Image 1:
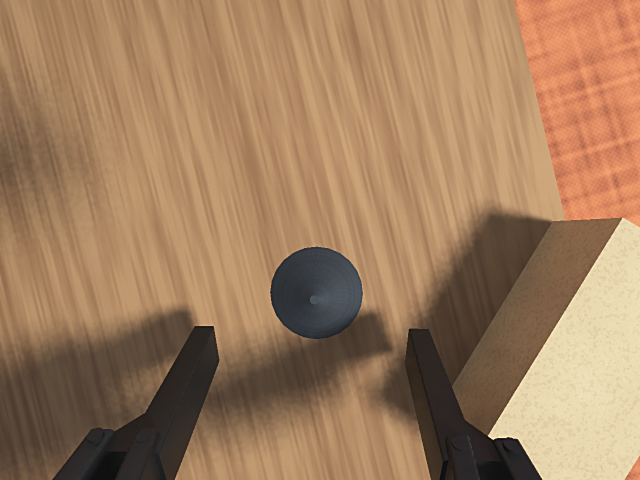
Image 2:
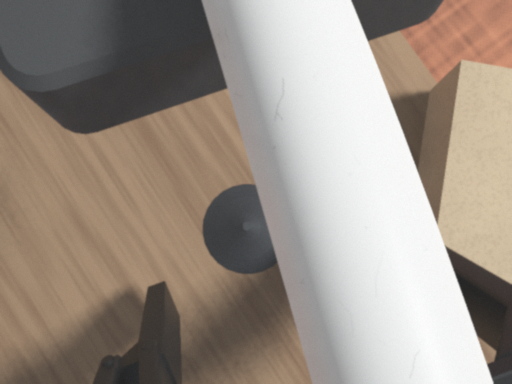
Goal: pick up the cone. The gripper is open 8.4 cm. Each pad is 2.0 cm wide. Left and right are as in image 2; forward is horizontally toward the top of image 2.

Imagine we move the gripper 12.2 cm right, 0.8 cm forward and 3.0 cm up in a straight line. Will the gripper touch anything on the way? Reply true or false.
true
